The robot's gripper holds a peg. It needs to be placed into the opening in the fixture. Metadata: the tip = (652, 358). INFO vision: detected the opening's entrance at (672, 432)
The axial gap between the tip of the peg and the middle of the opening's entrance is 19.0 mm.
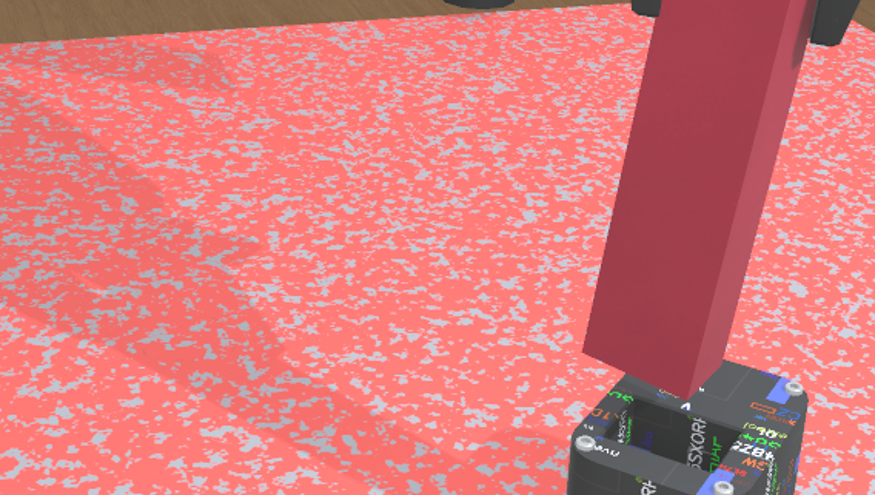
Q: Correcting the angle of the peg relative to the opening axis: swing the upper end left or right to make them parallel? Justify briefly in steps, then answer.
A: Tip at (652, 358)
50 mm back along its center line: (693, 187)
If it were straight, that would be at (671, 180)
The difference has a component of 22.9 px right
At about 4.13 px/mm, that's 22.9 / 4.13 = 5.5 mm
Its upper end leans asin(5.5 / 50) = 6° that way, so its tip points left
Answer: left

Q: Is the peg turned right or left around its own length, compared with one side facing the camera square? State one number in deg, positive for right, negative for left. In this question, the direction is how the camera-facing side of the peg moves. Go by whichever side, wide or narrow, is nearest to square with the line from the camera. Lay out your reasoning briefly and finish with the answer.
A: Across its tip, its midline runs from (601, 335) to (704, 382)
Square to the camera, that would run from (595, 344) to (709, 373)
So it's rolled about 18° left
Answer: -18

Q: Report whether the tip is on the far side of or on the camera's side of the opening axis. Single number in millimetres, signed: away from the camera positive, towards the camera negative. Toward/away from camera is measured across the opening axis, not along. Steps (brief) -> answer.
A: Tip at (652, 358), opening at (672, 432)
Gap along the axis ≈ 19.0 mm
Pushed straight in, it lands at (645, 422)
Its miss has a component of 6.6 px away from the camera
Scale that way ≈ 2.07 px/mm
Offset = 6.6 / 2.07 = 3.2 mm
Answer: 3.2

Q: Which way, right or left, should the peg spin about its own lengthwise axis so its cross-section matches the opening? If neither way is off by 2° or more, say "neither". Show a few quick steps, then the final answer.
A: Across its tip, its midline runs from (601, 335) to (704, 382)
Matched to the opening, that would run from (599, 336) to (705, 381)
So it's rolled about 3° left
Answer: right

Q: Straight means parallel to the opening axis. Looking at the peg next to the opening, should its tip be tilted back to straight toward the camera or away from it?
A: Its tip should be tilted back toward the camera.

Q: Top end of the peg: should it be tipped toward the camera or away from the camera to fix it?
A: away
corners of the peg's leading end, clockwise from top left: (581, 352), (619, 319), (721, 364), (686, 400)
